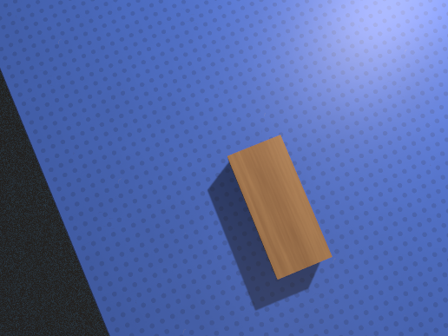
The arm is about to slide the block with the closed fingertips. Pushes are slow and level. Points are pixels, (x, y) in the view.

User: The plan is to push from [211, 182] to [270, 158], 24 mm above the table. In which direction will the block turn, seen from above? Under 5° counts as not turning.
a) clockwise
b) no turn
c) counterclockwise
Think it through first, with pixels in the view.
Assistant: In the view, it goes mostly right.
The center of mass is at [277, 206].
The push's line passes above the center of mass.
Pushing right, above the center of mass, turns it clockwise.
Answer: a
